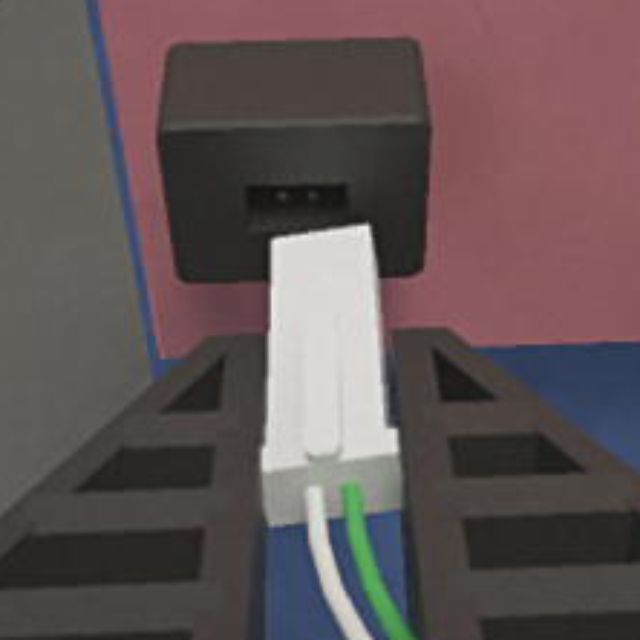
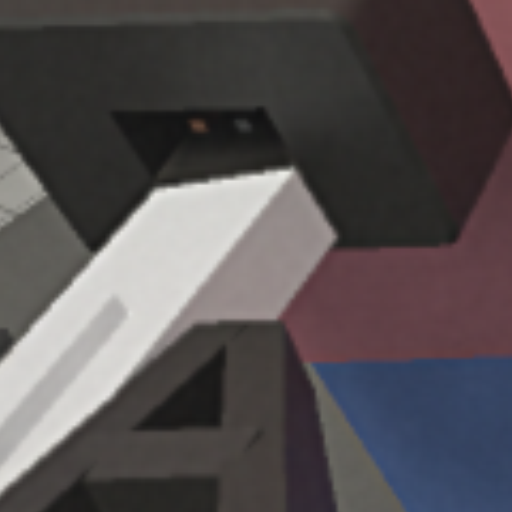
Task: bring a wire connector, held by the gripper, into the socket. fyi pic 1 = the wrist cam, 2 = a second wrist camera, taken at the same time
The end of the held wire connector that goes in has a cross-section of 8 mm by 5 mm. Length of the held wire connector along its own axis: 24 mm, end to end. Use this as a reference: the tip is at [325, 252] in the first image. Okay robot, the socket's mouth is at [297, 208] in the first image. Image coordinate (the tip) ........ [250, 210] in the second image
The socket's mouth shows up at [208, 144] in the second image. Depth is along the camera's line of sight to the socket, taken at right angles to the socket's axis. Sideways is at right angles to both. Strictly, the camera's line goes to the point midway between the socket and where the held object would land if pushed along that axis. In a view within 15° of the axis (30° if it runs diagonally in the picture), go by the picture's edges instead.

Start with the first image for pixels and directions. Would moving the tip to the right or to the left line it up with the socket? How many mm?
Left, 2.3 mm

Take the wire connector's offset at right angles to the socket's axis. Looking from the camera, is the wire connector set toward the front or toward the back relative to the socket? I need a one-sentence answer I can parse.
It is set toward the back.

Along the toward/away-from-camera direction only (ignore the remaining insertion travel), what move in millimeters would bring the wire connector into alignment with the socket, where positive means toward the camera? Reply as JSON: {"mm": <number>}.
{"mm": 2.9}

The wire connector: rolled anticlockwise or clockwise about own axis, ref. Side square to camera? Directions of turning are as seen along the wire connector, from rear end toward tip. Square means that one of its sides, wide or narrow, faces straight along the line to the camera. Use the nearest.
Anticlockwise

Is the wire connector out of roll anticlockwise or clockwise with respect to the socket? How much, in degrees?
Anticlockwise, 8.4 degrees

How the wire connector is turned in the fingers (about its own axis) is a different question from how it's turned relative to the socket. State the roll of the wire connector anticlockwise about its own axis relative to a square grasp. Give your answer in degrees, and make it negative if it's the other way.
8.4

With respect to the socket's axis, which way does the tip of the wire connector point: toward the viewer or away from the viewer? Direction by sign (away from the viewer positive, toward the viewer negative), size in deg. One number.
7.8

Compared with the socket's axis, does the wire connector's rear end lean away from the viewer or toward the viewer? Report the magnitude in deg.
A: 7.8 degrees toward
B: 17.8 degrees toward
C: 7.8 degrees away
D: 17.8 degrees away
A
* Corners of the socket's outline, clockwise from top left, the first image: [244, 186], [348, 182], [348, 229], [248, 232]
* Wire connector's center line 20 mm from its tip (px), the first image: [331, 441]
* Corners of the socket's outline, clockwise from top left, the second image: [108, 112], [264, 107], [304, 175], [153, 180]
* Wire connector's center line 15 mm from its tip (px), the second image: [88, 408]
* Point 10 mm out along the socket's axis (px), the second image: [112, 282]
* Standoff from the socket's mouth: 2.4 mm
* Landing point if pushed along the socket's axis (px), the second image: [270, 179]
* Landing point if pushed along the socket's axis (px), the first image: [325, 231]
